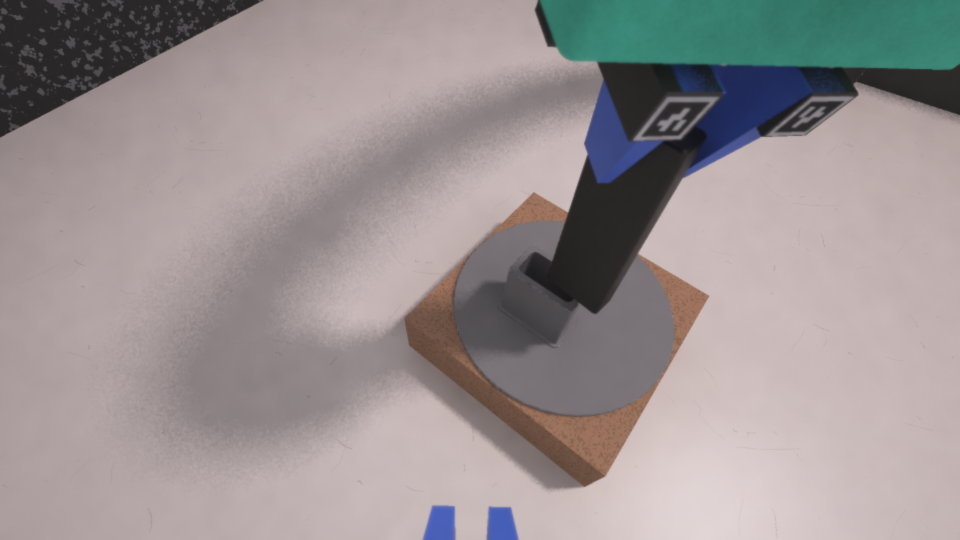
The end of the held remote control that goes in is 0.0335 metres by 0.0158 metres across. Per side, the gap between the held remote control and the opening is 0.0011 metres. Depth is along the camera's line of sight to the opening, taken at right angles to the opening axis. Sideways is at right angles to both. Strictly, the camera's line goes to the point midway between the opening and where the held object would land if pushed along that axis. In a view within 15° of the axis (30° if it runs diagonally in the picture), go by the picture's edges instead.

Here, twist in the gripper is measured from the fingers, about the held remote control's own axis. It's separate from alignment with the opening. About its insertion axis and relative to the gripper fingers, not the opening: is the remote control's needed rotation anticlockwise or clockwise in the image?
clockwise
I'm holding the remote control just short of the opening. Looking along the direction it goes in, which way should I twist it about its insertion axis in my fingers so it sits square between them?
Clockwise
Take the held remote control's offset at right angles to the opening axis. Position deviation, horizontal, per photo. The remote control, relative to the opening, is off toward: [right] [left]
Right
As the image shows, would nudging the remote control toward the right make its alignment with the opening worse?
Yes
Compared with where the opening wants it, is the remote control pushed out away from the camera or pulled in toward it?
Pulled in
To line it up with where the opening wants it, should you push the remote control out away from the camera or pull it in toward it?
Push out
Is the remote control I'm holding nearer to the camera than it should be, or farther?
It's nearer than it should be.
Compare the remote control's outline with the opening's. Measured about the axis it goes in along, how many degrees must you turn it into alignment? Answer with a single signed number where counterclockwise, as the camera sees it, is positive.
+7 degrees
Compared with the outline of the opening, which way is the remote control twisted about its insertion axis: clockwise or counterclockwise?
It's twisted clockwise.
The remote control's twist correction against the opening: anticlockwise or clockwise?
The twist correction is anticlockwise.
